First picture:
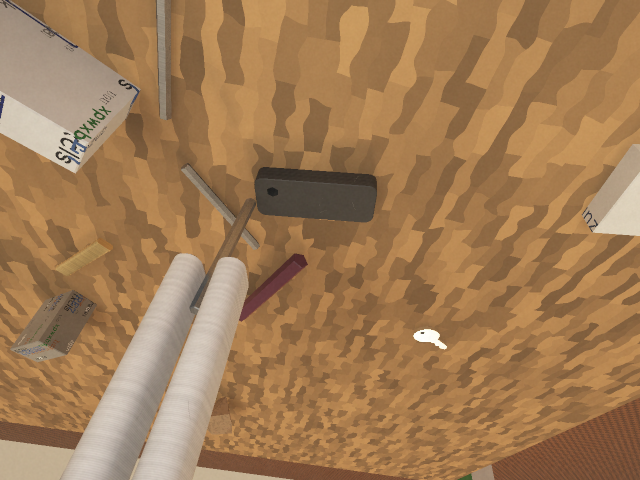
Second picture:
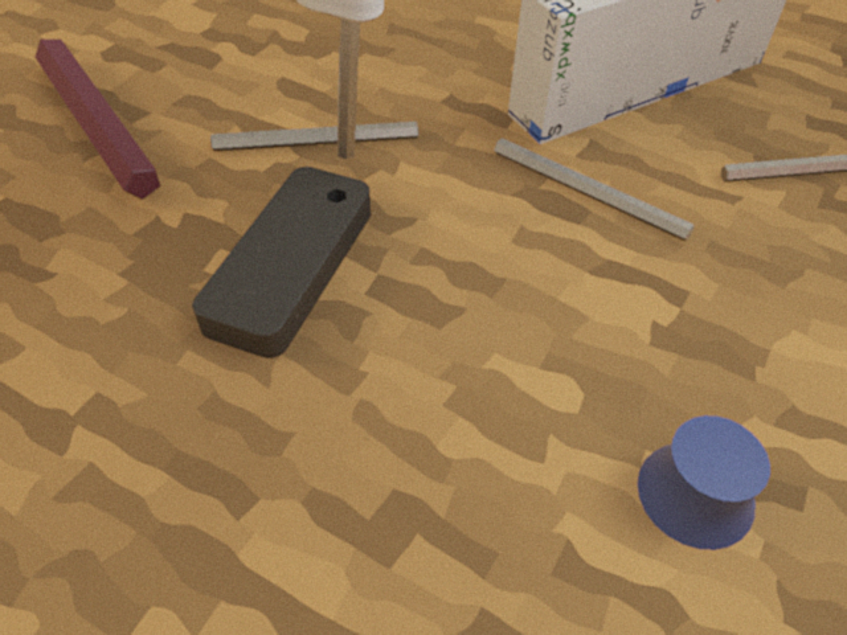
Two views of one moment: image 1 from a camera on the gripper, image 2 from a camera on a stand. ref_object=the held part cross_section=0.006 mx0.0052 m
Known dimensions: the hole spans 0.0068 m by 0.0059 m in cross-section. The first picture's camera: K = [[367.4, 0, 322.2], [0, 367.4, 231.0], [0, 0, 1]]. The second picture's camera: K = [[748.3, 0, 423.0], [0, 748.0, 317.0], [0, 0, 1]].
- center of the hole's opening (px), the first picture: (272, 191)
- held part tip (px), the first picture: (251, 201)
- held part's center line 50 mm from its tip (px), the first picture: (216, 270)
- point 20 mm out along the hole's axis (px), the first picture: (265, 216)
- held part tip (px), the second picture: (345, 154)
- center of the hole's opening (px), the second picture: (336, 195)
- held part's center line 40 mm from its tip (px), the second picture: (349, 32)
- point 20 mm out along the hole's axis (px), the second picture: (331, 143)
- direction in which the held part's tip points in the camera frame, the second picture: [-0.10, 0.67, 0.74]
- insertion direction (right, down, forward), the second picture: [-0.02, 0.63, 0.77]
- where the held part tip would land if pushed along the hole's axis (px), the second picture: (347, 175)
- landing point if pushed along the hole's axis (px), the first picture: (254, 192)
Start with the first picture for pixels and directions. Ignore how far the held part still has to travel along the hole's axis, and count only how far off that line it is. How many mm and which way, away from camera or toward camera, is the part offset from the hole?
4 mm away from the camera.
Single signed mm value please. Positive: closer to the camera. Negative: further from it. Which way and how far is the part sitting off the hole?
-4
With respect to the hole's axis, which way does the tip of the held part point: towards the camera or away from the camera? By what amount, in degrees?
away, 2 degrees
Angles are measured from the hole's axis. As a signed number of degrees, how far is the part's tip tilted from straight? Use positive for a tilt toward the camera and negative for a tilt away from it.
-2°
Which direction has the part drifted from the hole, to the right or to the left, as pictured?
It has drifted to the left.
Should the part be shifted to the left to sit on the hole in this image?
No
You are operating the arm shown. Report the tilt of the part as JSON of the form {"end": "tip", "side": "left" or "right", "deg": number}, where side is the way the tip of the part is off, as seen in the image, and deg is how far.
{"end": "tip", "side": "right", "deg": 6}
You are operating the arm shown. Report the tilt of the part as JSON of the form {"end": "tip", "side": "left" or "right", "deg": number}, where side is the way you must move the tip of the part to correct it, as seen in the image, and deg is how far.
{"end": "tip", "side": "left", "deg": 6}
